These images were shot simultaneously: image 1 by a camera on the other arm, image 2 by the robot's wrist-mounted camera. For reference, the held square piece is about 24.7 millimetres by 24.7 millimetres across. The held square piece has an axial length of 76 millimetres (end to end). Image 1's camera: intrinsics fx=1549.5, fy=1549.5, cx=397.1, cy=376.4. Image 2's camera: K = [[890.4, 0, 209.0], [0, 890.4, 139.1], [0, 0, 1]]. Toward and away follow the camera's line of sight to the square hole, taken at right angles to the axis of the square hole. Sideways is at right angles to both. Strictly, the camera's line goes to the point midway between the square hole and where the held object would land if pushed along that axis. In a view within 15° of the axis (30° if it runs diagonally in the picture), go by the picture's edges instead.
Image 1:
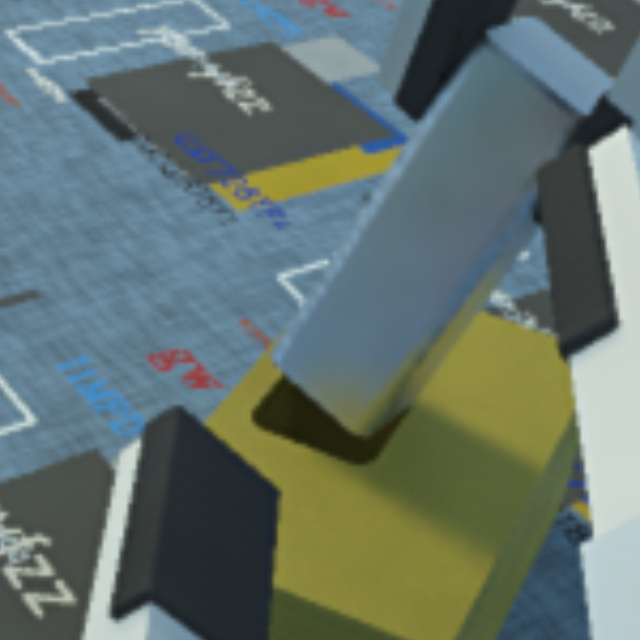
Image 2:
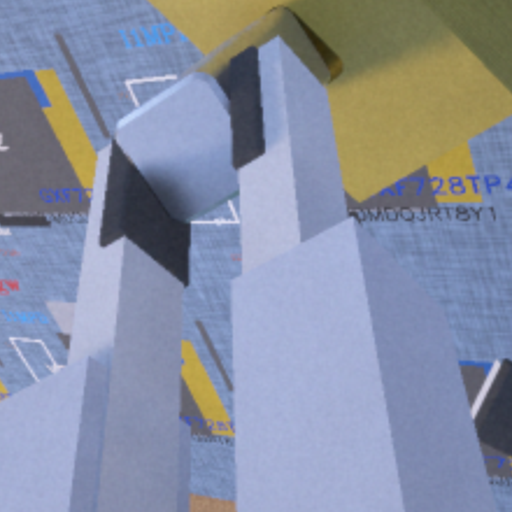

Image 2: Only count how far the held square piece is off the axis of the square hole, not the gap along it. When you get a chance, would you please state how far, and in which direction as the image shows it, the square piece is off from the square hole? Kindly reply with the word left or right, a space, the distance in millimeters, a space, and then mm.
left 2.0 mm
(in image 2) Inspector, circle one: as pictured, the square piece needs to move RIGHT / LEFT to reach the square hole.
Right
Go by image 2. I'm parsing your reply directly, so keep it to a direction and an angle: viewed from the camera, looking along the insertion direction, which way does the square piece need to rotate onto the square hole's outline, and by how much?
counterclockwise 8.8°
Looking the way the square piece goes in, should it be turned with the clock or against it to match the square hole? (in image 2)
Against it
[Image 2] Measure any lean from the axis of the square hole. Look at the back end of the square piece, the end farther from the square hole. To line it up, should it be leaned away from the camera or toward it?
Away
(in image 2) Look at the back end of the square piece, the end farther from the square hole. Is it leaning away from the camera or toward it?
Toward it
